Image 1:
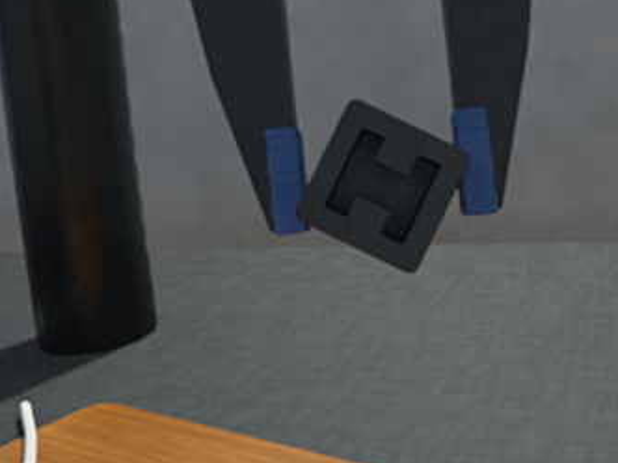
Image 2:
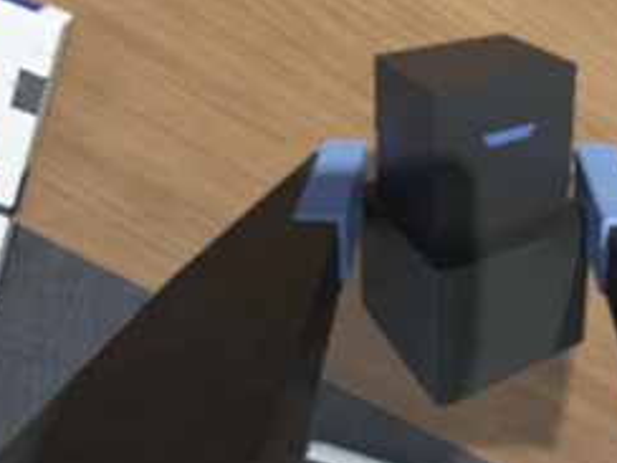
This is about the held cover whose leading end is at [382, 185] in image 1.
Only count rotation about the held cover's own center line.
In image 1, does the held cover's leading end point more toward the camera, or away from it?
Toward
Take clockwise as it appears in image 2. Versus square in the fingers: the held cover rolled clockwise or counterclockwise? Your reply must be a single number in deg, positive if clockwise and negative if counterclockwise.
-31.7
